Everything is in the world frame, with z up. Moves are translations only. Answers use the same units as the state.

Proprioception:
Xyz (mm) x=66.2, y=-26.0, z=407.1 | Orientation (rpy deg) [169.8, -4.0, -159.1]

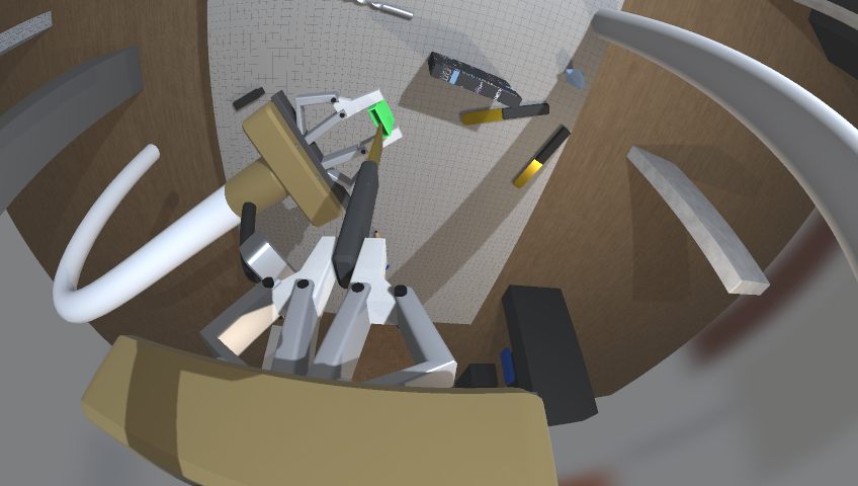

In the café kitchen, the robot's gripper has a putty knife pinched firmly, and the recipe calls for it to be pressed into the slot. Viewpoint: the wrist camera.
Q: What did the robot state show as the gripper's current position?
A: x=66.2, y=-26.0, z=407.1
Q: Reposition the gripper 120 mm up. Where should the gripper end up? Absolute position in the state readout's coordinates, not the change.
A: x=66.2, y=-26.0, z=527.1
